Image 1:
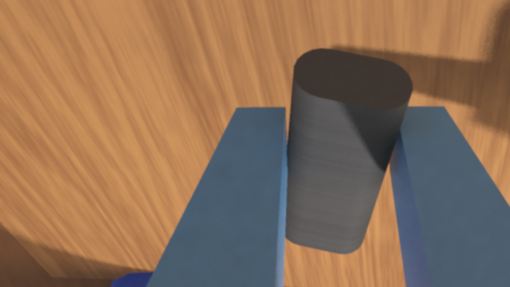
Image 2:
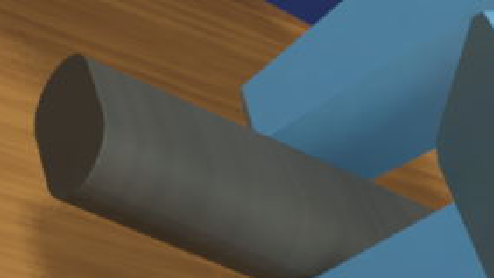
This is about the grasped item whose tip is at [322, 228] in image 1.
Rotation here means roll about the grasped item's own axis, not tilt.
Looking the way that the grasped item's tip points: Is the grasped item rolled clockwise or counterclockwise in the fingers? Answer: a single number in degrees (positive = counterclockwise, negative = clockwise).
-11
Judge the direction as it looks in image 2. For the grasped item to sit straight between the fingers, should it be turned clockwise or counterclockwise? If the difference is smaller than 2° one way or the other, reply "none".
clockwise
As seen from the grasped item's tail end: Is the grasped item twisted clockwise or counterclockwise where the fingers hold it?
clockwise
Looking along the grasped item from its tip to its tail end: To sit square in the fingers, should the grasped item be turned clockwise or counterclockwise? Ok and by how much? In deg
clockwise, 11°
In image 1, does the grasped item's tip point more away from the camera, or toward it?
away
